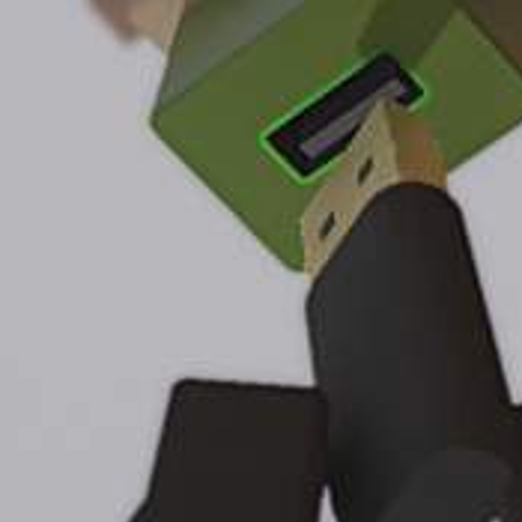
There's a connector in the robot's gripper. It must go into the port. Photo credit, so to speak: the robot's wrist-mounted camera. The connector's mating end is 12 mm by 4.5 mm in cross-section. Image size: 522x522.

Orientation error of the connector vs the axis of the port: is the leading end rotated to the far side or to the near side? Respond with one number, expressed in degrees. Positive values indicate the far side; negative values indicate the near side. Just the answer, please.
-0.1
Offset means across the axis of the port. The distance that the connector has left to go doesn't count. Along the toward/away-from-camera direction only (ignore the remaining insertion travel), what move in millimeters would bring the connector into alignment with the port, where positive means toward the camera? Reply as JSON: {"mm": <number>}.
{"mm": 1}
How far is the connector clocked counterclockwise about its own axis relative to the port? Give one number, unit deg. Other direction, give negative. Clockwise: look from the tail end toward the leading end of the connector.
18.8
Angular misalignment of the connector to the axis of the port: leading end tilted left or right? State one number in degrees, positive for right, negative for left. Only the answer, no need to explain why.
-9.4
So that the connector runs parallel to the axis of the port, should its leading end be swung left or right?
right
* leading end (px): (365, 169)
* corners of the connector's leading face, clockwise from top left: (381, 94), (433, 119), (349, 242), (298, 218)
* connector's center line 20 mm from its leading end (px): (396, 329)
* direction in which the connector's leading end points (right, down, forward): [-0.09, -0.49, 0.87]
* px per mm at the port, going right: 13.2
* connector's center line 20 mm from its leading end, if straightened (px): (346, 324)
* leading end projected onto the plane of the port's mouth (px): (370, 130)
